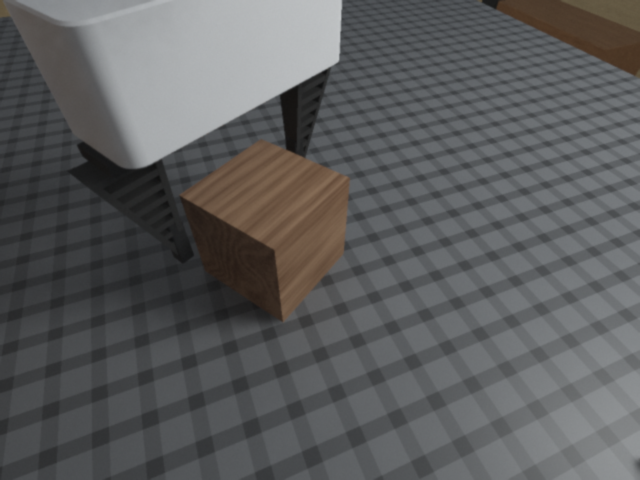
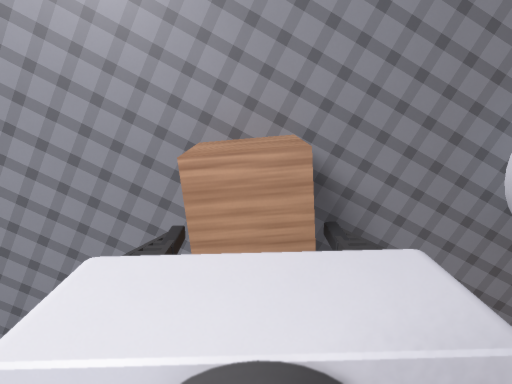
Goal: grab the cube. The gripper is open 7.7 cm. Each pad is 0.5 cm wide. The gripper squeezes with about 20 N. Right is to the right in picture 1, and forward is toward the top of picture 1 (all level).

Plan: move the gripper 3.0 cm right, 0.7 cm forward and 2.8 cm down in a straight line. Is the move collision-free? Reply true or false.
false
